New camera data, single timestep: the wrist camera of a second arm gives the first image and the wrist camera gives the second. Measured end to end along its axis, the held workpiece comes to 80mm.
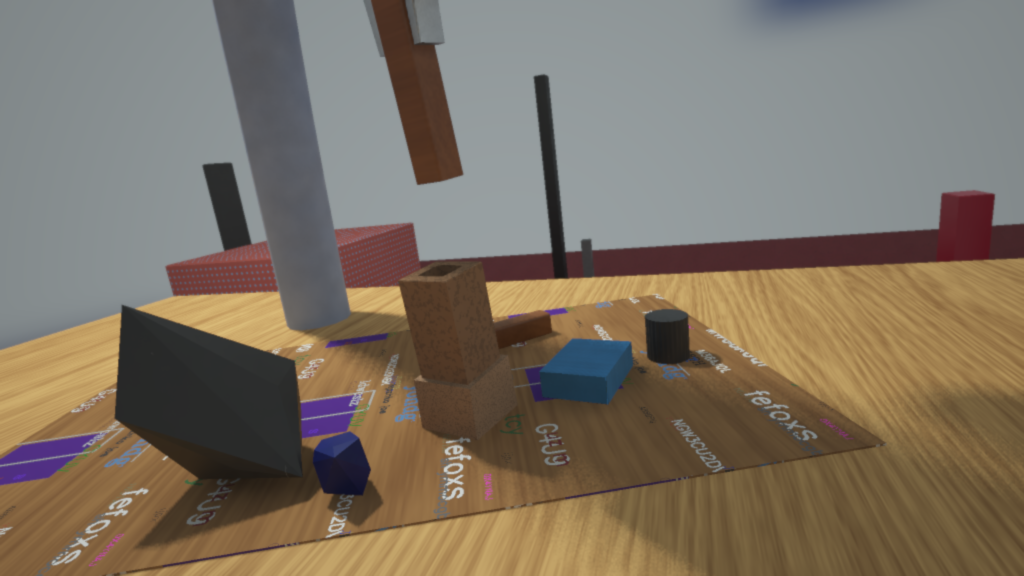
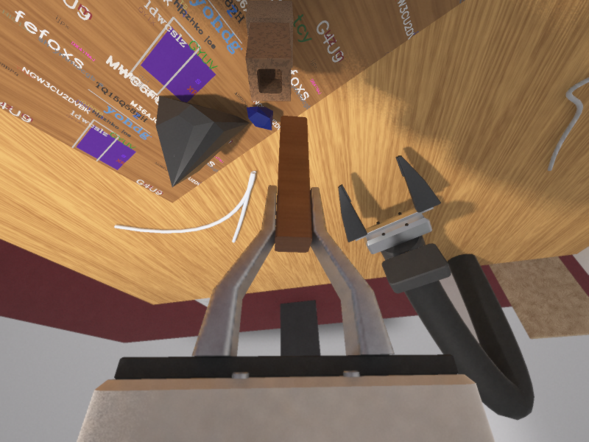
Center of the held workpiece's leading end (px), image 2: (293, 127)
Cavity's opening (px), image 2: (269, 81)
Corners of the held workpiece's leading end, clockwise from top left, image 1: (415, 185), (439, 178), (465, 174), (441, 181)
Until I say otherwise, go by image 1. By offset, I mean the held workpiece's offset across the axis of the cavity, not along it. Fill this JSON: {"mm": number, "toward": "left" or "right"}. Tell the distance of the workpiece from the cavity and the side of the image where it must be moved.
{"mm": 8.7, "toward": "left"}
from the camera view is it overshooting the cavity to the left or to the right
to the right
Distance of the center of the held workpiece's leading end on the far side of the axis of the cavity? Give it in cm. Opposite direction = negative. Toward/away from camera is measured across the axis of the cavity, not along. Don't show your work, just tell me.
-1.25
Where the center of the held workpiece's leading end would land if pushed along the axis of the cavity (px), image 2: (291, 87)
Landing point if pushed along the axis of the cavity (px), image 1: (459, 273)
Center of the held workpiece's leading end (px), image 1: (440, 180)
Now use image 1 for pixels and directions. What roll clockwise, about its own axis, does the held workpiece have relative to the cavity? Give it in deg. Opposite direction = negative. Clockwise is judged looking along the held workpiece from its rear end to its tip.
3.4
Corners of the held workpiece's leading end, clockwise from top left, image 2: (280, 115), (307, 117), (304, 138), (279, 137)
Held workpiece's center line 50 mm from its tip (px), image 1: (411, 58)
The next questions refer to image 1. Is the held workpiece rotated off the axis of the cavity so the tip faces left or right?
Right
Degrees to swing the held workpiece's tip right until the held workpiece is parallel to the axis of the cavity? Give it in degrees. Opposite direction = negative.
-1.6
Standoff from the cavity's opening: 4.34 cm
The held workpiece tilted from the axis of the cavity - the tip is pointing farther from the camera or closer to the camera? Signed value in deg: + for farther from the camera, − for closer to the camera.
-1.4
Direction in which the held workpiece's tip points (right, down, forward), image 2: [0.00, -0.86, 0.51]
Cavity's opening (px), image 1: (440, 270)
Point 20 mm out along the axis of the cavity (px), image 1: (431, 230)
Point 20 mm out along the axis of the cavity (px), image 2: (269, 99)
